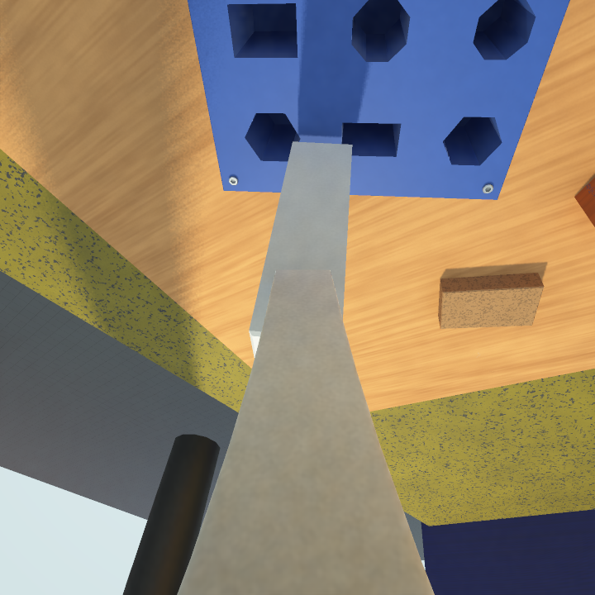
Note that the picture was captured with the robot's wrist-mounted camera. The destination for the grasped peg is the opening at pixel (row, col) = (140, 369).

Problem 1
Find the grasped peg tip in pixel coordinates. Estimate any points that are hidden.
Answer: [321, 157]
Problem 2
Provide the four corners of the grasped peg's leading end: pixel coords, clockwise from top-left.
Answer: [295, 142], [349, 145], [347, 171], [295, 168]
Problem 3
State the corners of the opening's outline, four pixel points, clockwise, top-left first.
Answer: [342, 122], [401, 123], [396, 156], [340, 155]
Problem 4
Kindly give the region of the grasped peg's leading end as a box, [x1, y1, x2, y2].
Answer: [295, 142, 349, 171]
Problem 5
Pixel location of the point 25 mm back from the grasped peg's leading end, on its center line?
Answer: [316, 200]
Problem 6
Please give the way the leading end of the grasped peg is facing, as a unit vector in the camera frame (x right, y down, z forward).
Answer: [0.11, -0.77, 0.63]
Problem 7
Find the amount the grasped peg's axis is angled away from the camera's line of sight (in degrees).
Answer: 32
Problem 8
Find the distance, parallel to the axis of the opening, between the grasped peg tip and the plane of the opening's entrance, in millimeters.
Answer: 11.2 mm
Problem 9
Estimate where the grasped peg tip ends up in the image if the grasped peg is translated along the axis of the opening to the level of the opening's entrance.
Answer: [324, 143]
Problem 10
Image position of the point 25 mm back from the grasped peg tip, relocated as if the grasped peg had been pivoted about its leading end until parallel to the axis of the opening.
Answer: [316, 194]
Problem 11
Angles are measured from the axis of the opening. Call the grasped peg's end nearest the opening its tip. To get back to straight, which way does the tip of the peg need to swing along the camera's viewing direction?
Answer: Away from the camera
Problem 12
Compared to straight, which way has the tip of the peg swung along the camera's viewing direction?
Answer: Toward the camera
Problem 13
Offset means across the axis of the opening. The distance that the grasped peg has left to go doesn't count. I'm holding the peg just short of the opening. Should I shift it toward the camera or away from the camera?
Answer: I should shift it toward the camera.
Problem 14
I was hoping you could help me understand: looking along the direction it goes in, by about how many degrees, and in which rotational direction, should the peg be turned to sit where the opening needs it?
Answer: 2° counterclockwise
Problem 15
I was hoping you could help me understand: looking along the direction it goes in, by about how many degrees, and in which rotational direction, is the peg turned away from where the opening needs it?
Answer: 2° clockwise
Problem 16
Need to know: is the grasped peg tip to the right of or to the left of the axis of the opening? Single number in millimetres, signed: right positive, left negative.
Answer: -17.1
